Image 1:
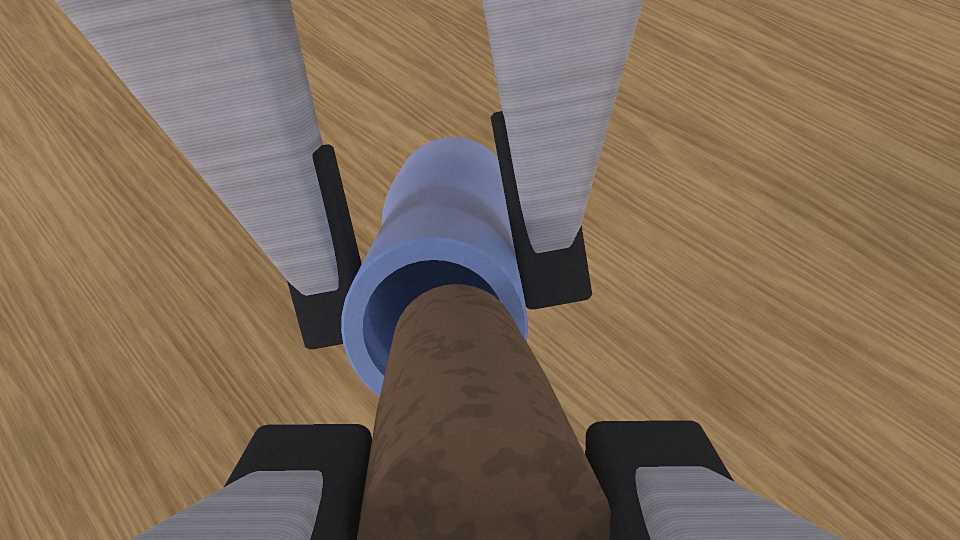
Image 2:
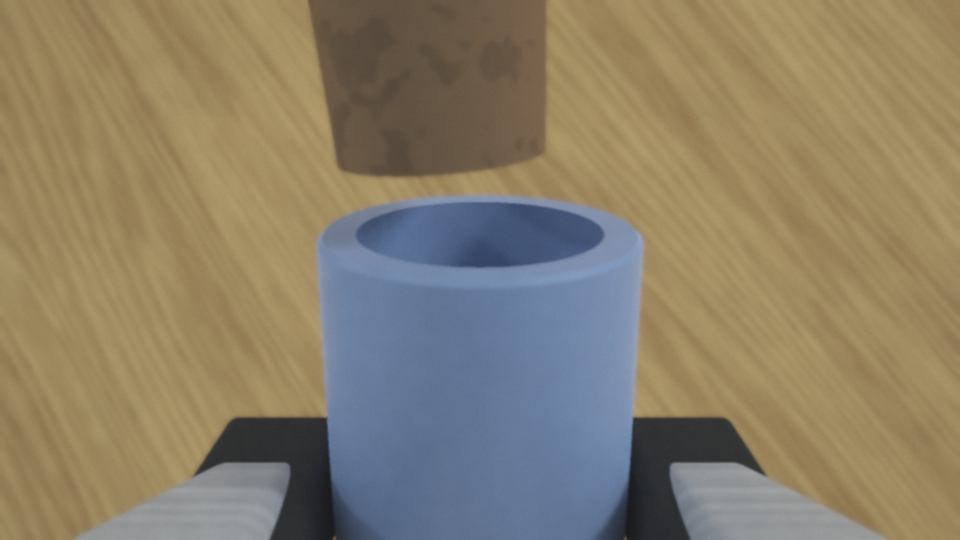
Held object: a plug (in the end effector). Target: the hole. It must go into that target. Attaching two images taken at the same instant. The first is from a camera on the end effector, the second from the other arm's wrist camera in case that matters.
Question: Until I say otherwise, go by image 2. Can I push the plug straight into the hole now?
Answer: Not yet. Tilt the plug's rear end 4 degrees to the right, pivoting on its tip. Shift the plug 2.7 mm to the right and 0.6 mm nearer to the camera. Then push it straight in.
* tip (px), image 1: (455, 344)
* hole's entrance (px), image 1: (434, 329)
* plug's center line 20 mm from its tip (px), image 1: (466, 413)
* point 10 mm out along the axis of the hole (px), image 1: (430, 357)
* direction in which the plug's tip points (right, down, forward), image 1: [-0.08, -0.25, 0.97]
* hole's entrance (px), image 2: (480, 230)
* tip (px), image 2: (442, 155)
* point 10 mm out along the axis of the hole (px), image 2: (480, 92)
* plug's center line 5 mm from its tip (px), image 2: (436, 85)
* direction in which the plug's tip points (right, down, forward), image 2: [0.07, 0.95, 0.30]
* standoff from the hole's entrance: 5.4 mm
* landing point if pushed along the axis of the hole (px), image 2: (443, 228)
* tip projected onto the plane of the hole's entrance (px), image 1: (456, 329)
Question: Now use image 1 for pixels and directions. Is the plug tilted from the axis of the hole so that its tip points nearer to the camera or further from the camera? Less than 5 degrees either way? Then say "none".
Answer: none
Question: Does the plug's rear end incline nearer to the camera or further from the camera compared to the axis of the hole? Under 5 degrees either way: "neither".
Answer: neither
